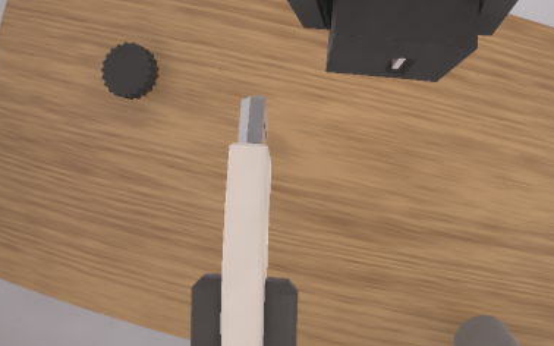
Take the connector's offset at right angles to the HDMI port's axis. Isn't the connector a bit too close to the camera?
Yes
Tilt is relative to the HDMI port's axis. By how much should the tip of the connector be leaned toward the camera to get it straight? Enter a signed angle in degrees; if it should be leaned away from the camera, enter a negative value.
10°
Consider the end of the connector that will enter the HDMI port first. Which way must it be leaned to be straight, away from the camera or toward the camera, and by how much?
Toward the camera, 10°
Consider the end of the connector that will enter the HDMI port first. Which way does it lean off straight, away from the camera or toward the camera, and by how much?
Away from the camera, 10°
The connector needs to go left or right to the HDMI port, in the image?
Right
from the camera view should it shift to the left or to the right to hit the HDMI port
to the right
